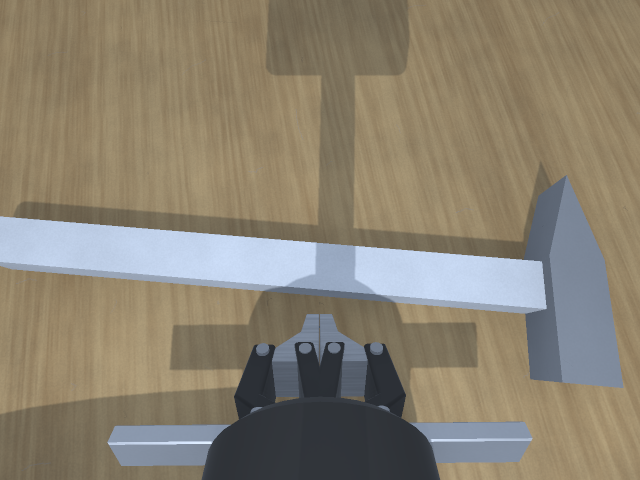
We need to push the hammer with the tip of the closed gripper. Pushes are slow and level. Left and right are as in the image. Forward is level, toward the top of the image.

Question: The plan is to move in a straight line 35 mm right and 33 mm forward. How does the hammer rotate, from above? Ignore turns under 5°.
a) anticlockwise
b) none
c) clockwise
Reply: c

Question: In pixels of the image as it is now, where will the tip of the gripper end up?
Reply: [399, 255]
